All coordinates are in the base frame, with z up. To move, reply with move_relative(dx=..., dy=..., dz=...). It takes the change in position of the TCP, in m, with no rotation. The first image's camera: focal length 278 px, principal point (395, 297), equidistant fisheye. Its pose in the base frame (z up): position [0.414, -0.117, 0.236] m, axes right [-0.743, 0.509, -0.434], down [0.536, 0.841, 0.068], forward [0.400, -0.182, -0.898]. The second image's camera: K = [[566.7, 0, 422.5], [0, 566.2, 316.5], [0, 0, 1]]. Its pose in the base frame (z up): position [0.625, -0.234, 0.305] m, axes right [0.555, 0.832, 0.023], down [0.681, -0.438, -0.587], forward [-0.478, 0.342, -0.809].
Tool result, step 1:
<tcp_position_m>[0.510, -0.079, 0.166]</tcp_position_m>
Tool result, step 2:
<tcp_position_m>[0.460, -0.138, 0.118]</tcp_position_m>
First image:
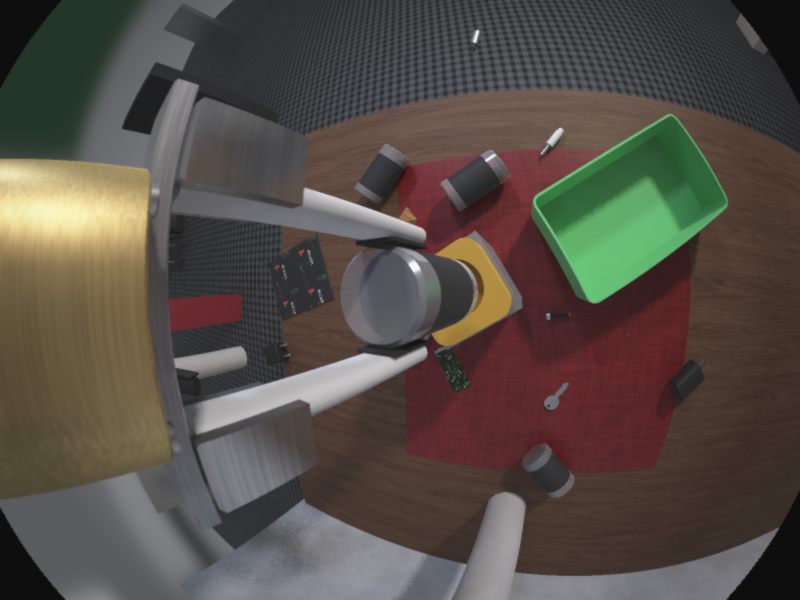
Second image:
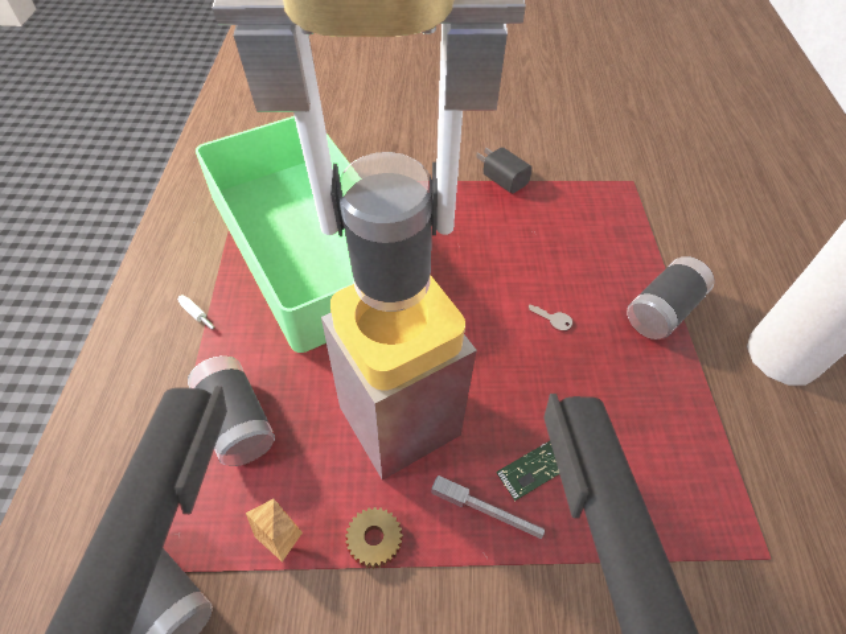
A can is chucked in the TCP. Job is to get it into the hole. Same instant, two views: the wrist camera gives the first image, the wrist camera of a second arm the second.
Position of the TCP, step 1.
[0.510, -0.079, 0.166]
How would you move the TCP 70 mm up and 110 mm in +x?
move_relative(dx=0.110, dy=0.000, dz=0.070)
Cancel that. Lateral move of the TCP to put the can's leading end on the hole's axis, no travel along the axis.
move_relative(dx=0.001, dy=-0.002, dz=0.000)
